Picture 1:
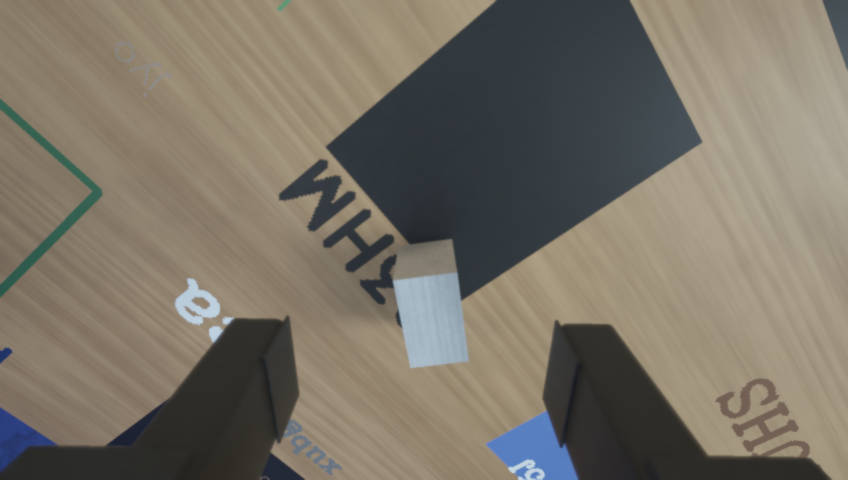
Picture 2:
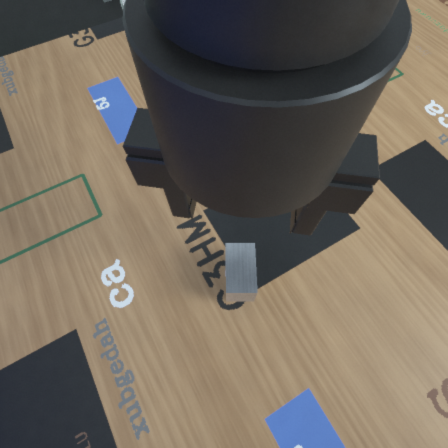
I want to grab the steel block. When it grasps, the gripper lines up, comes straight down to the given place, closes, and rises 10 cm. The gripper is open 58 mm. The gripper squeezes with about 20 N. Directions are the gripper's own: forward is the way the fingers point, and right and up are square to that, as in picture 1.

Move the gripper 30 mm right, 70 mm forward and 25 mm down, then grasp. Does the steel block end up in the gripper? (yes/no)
no

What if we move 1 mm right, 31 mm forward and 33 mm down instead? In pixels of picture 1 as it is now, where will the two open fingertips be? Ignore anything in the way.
(336, 378) and (511, 381)

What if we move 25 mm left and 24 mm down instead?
(204, 431) and (434, 435)
